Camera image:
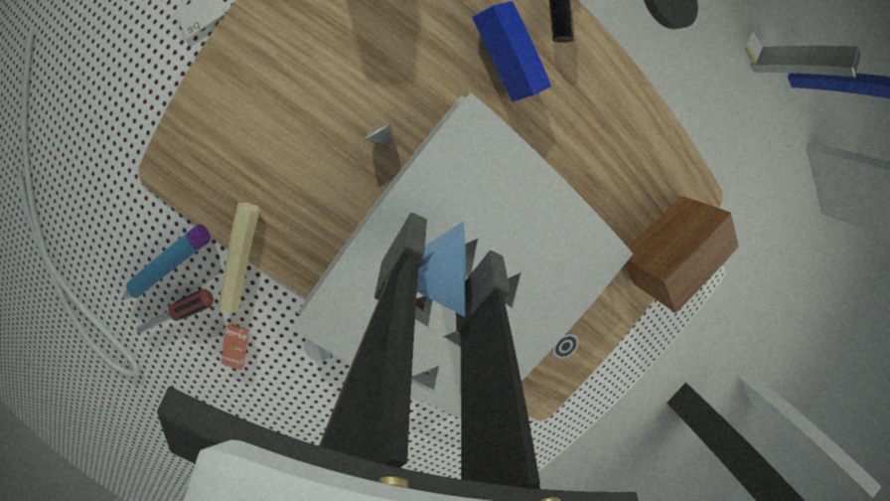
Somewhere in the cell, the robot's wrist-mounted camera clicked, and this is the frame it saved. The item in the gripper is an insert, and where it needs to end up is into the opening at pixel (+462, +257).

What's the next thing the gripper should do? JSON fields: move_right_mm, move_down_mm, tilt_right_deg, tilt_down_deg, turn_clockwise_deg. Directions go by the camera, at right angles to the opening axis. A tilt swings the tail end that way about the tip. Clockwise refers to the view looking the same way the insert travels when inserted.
{"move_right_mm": 9.2, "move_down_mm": 14.8, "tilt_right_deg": 13, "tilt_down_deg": 11, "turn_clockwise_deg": 11}
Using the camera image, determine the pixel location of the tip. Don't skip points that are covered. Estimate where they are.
(452, 242)
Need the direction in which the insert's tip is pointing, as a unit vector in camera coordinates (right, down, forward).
[0.06, -0.15, 0.99]
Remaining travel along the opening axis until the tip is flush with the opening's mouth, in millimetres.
15.0 mm
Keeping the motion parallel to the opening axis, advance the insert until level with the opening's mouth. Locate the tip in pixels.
(447, 235)
